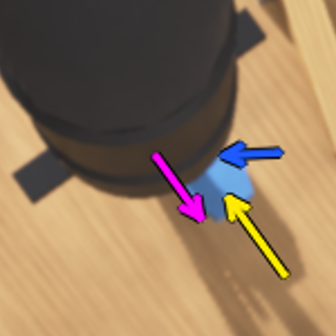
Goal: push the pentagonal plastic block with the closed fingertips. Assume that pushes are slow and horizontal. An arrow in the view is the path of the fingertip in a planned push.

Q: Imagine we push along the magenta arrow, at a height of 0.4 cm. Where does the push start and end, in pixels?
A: From [156, 156] to [200, 217]

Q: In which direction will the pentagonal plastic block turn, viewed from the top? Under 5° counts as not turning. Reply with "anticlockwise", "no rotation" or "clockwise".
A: anticlockwise
